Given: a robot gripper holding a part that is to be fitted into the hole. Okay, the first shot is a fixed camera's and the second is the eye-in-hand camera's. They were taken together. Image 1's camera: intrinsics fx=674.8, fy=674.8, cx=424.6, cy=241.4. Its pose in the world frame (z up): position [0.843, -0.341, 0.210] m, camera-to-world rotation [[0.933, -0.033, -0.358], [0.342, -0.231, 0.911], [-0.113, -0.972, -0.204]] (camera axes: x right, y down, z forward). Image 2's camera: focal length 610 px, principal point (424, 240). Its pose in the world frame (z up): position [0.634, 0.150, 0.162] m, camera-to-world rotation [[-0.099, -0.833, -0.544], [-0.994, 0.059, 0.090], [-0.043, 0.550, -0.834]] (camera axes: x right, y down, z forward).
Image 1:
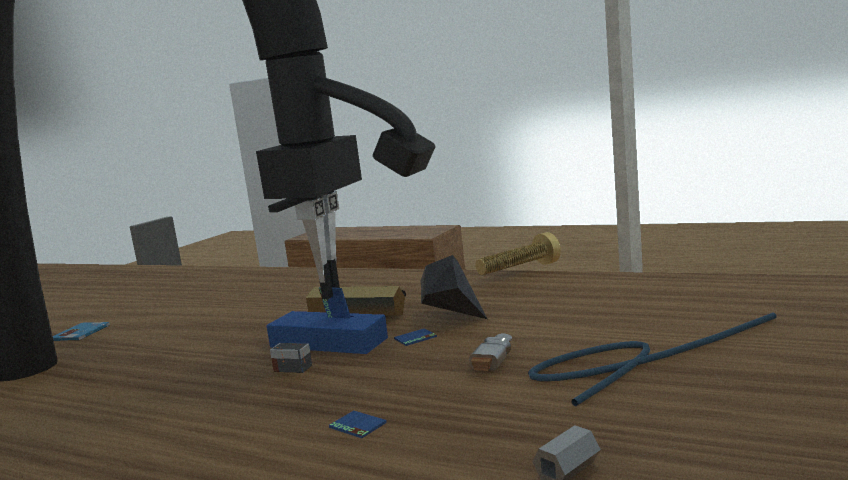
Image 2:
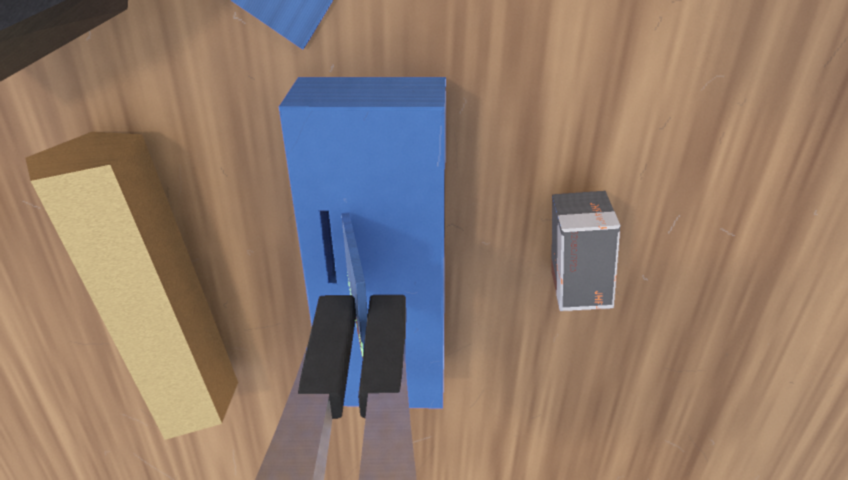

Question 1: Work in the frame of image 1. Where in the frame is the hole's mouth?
(342, 315)
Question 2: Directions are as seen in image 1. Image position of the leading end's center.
(339, 317)
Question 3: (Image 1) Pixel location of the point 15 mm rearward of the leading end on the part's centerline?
(334, 303)
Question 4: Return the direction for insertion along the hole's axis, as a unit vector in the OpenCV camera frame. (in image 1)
[0.11, 0.97, 0.20]
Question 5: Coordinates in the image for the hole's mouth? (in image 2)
(328, 248)
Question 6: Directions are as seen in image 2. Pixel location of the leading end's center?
(348, 249)
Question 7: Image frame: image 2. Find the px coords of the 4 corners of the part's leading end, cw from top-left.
(341, 212), (349, 211), (355, 284), (348, 285)
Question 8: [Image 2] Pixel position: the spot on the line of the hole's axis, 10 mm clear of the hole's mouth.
(322, 270)
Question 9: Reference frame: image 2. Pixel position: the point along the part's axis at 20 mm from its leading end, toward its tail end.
(357, 293)
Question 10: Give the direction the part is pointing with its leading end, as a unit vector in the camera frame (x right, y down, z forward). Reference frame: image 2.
[-0.21, -0.53, 0.82]
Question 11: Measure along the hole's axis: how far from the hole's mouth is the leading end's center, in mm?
0.5 mm
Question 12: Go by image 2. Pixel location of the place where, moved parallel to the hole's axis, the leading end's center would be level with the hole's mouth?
(349, 248)
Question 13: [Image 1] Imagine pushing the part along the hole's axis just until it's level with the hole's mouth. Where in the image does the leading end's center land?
(339, 317)
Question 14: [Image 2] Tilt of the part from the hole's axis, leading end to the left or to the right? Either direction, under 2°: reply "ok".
left
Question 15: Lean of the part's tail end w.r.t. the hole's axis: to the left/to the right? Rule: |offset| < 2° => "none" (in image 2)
right
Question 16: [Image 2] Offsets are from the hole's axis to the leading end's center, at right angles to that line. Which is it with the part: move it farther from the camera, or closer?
Move it farther from the camera, 1.8 mm.
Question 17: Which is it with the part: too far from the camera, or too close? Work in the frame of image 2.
Too close to the camera, 1.8 mm.
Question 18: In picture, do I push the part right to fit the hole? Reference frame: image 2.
No
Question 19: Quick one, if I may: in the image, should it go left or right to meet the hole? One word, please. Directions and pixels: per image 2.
left
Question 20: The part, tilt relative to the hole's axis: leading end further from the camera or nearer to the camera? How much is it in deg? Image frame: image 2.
5° further
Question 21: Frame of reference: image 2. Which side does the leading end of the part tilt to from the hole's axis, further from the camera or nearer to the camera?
further
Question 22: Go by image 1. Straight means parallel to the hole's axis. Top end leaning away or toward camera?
toward
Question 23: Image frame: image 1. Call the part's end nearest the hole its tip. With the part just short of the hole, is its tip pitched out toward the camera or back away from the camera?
Back away from the camera
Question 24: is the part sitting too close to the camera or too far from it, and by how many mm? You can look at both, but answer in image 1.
too close to the camera, 4.7 mm
